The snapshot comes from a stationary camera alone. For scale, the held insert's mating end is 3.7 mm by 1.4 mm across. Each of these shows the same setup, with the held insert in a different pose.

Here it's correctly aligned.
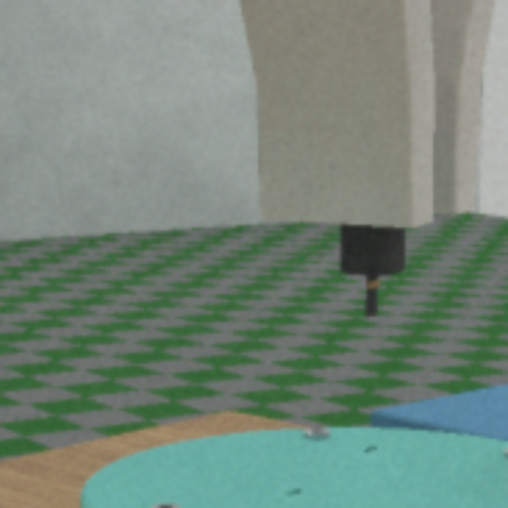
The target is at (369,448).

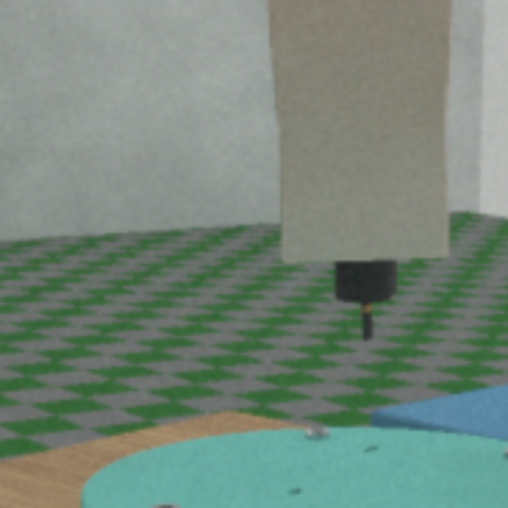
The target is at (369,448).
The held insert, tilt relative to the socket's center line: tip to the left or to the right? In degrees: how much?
Right, 2 deg
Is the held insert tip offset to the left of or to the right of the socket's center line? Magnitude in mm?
Left, 0.6 mm

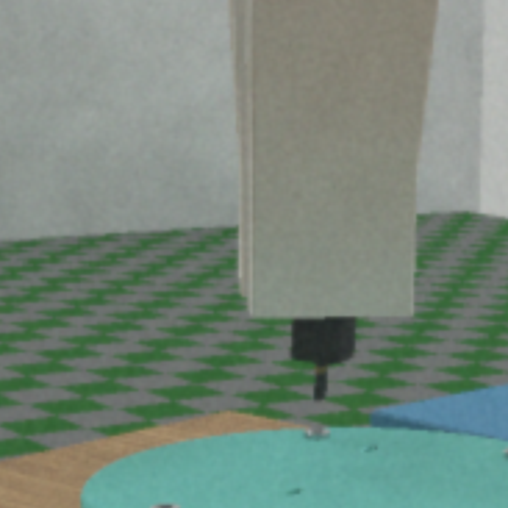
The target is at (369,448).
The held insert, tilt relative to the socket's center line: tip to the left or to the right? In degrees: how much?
Left, 3 deg
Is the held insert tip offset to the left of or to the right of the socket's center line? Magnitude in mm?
Left, 7.8 mm

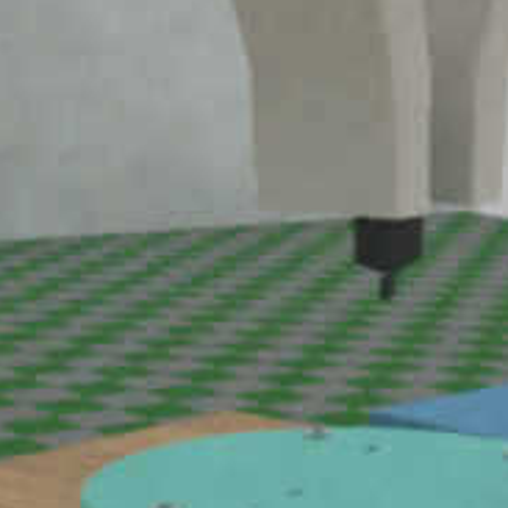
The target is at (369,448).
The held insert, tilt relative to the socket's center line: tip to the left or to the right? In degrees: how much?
0 deg
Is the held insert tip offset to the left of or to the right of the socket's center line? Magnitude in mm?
Right, 2.4 mm

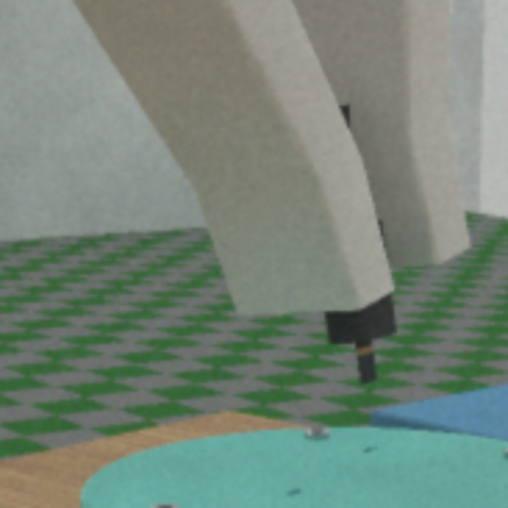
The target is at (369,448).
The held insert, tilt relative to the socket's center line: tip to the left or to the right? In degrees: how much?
Right, 9 deg
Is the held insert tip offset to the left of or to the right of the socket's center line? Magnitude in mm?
Left, 0.2 mm

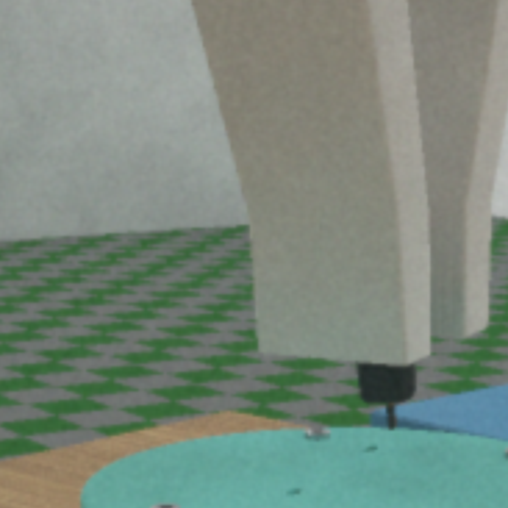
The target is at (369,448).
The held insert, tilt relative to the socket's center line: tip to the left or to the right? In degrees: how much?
Right, 6 deg
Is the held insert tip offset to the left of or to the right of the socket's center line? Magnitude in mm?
Right, 3.4 mm

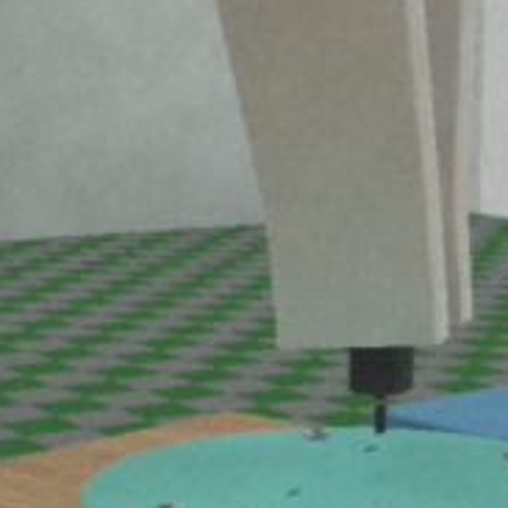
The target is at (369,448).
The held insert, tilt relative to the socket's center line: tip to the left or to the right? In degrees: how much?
0 deg
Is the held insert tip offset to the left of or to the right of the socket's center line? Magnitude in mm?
Right, 1.6 mm

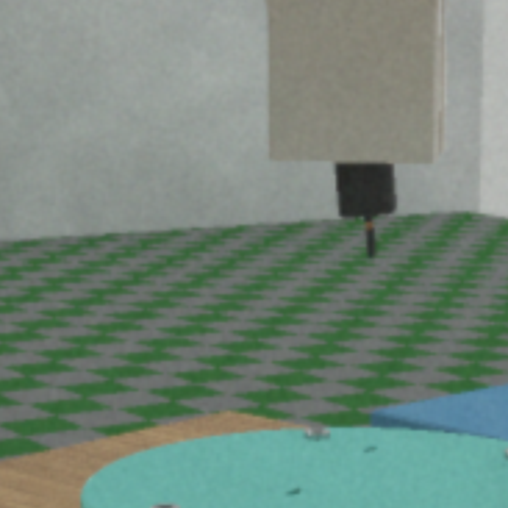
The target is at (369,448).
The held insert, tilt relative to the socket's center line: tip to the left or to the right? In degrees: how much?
Right, 6 deg
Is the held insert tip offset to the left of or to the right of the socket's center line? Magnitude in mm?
Left, 0.1 mm
